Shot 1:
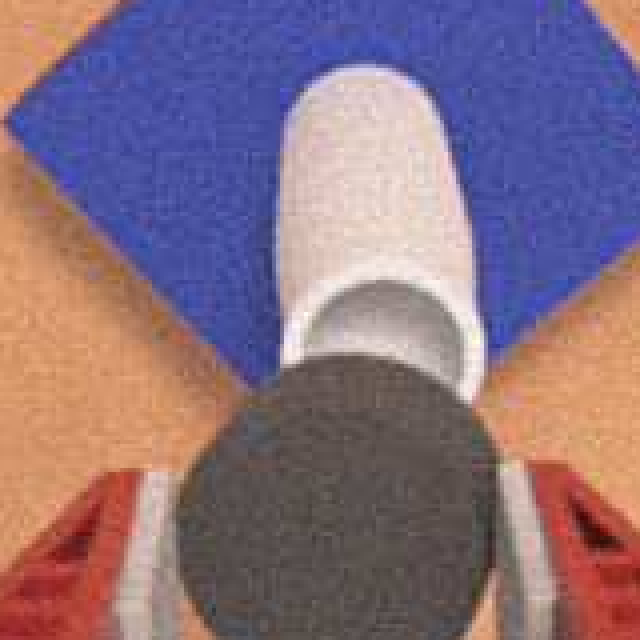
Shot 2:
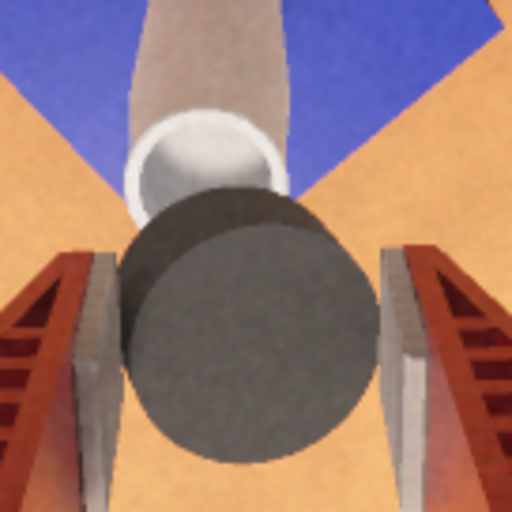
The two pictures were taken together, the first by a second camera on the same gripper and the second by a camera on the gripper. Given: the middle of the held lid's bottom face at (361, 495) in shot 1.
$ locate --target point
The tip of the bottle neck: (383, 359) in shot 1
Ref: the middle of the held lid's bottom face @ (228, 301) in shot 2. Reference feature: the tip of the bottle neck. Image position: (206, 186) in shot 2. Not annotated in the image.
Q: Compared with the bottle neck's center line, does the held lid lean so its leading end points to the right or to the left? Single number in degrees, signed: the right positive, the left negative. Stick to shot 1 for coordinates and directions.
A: 13.9

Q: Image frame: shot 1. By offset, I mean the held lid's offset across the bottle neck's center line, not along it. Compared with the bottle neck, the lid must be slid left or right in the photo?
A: Right
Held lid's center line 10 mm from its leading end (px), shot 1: (335, 540)
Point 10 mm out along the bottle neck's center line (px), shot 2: (204, 212)
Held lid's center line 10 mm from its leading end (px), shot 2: (251, 336)
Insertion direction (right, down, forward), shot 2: [-0.03, -0.43, 0.90]
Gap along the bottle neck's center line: 38.5 mm
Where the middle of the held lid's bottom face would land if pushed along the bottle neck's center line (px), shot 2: (230, 186)
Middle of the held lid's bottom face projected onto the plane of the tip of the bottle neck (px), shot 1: (354, 359)

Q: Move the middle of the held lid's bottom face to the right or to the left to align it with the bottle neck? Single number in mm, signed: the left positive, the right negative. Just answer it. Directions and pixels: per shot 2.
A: 3.2

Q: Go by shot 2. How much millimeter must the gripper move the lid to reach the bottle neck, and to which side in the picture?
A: 3.2 mm to the left
